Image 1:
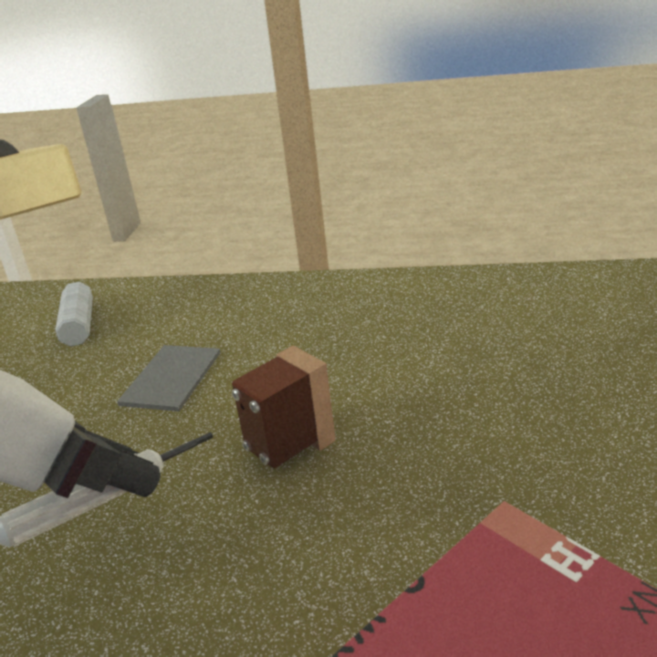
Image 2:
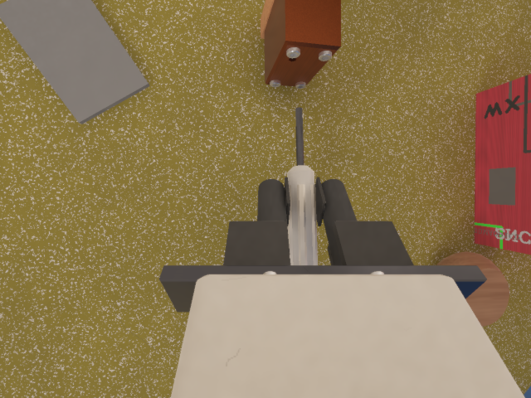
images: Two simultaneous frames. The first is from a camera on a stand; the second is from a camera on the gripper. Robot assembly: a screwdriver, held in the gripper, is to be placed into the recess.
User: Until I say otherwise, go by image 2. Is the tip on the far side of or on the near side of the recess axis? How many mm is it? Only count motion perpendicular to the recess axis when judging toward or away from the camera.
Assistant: 3.9 mm to the far side
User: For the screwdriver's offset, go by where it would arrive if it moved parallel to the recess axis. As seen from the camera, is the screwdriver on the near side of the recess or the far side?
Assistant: far
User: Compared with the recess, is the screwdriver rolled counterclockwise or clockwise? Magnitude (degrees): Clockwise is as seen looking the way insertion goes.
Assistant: Hard to tell from this view: somewhere between 4.0 degrees counterclockwise and 39.0 degrees counterclockwise. I'd look again from closer, or from another side.
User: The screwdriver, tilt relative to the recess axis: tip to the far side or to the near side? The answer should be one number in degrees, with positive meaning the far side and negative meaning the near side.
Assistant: 5.7
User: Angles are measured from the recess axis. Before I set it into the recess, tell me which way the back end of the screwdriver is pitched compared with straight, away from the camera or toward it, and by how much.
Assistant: Toward the camera by 5.7°
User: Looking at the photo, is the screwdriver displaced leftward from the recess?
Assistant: No
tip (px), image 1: [211, 435]
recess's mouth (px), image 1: [242, 407]
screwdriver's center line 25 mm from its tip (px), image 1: [169, 454]
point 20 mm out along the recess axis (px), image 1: [212, 424]
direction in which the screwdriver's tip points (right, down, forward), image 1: [0.76, -0.31, 0.57]
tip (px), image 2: [298, 108]
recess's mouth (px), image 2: [292, 59]
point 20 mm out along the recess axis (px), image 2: [293, 99]
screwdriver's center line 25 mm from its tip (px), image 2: [300, 155]
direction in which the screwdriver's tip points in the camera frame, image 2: [-0.02, -1.00, 0.06]
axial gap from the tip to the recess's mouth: 23.6 mm
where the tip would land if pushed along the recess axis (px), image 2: [298, 62]
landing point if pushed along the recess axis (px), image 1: [247, 414]
